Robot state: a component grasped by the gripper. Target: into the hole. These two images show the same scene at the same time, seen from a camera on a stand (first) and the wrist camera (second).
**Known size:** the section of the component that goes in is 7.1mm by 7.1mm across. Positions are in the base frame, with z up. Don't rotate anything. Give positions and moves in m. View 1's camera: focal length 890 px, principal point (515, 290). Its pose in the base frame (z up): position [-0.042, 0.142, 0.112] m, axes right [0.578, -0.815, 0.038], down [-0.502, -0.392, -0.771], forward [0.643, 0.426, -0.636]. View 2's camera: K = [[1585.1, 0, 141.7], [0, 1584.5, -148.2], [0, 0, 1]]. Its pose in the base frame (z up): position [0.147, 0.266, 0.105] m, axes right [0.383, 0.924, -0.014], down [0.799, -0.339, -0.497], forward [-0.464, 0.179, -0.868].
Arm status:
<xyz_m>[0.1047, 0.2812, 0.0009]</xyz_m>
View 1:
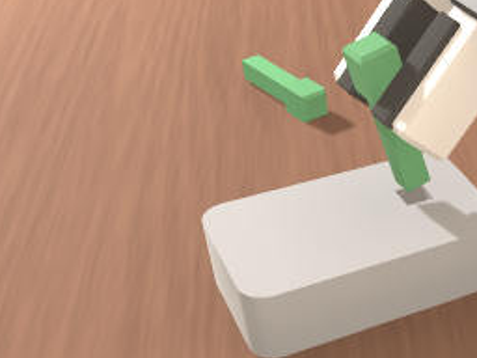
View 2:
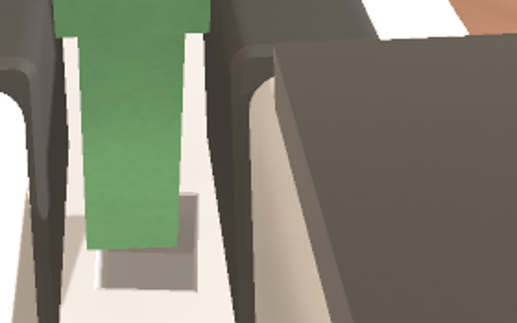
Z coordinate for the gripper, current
0.0009
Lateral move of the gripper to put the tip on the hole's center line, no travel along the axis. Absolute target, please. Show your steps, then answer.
Now at [0.1047, 0.2812, 0.0009]
Move by [0.0013, 0.0009, 0.0000]
x: 0.1047 + 0.0013 = 0.1060
y: 0.2812 + 0.0009 = 0.2821
z: 0.0009 + 0.0000 = 0.0009
Final answer: [0.1060, 0.2821, 0.0009]
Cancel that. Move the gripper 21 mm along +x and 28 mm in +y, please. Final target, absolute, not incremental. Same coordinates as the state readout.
[0.1257, 0.3092, 0.0009]
